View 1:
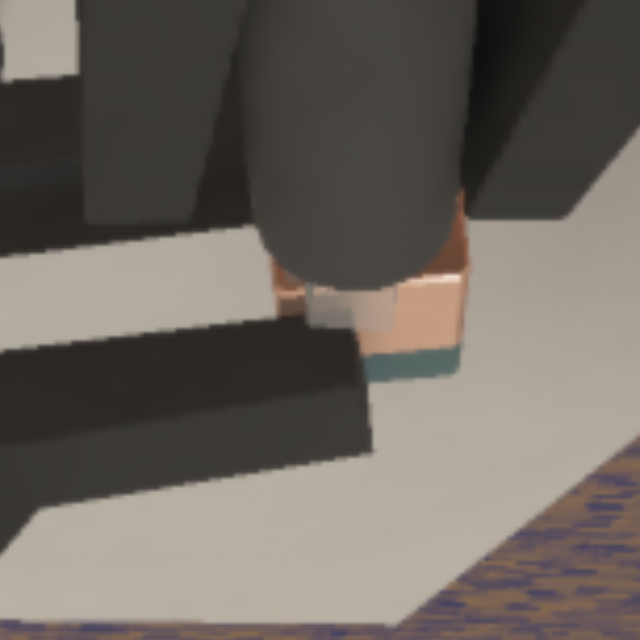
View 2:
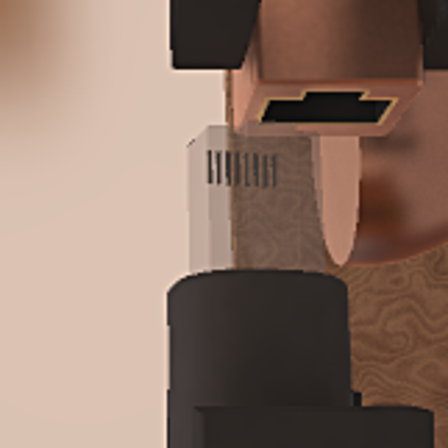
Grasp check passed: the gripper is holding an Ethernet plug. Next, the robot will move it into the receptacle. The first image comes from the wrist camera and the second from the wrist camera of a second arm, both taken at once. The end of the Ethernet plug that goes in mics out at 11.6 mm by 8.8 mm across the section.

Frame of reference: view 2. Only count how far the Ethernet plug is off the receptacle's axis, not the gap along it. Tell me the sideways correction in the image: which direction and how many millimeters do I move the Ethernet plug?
Right, 7.2 mm

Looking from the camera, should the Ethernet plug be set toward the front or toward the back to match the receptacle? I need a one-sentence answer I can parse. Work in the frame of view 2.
It should be set toward the back.

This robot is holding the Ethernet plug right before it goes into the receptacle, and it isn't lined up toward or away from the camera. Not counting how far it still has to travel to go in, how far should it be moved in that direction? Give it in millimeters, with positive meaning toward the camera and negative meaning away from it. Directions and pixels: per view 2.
-2.2 mm

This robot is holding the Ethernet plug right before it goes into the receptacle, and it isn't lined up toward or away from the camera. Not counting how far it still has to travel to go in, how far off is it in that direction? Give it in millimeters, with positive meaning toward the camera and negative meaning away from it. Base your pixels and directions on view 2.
+2.2 mm

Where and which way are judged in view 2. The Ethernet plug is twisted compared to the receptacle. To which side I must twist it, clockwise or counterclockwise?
Counterclockwise

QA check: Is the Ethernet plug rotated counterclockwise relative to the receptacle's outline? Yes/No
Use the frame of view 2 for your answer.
No

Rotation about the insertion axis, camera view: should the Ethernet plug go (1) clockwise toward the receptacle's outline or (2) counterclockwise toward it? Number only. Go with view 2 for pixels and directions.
2
